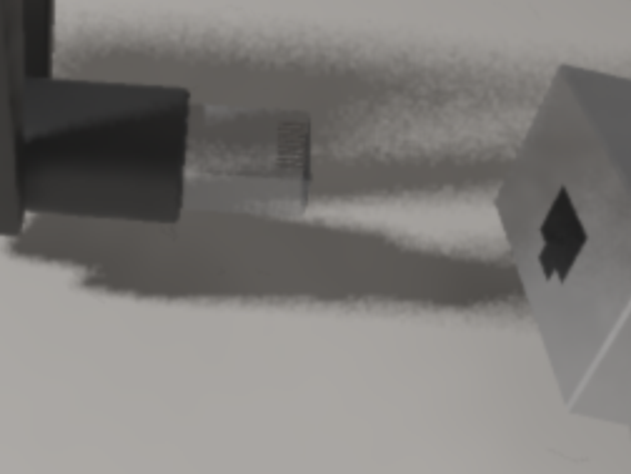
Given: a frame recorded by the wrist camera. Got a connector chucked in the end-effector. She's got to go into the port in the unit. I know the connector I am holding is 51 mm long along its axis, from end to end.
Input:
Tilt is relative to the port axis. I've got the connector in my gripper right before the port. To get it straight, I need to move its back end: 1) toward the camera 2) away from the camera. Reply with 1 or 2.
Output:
1
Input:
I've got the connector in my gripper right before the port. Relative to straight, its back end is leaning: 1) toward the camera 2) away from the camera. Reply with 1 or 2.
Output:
2
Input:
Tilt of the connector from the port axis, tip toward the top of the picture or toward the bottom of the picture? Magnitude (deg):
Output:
Up, 9°
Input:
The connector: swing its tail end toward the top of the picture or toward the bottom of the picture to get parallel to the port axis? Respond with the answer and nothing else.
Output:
Up
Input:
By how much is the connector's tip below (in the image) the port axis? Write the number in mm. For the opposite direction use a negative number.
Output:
-1.4
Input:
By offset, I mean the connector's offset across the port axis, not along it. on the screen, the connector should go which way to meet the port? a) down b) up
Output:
a
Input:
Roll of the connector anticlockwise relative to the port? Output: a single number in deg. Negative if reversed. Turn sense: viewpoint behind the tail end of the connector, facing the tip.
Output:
-16
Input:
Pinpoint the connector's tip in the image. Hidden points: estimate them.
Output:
(307, 164)
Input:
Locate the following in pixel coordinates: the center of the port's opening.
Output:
(562, 233)
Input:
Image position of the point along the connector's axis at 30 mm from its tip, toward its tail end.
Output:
(64, 146)
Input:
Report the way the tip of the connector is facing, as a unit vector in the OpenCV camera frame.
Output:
[0.99, 0.08, -0.07]
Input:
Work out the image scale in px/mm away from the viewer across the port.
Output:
3.5
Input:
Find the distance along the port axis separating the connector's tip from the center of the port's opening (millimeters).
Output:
32.9 mm
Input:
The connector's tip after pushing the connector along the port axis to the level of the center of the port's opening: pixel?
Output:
(566, 222)
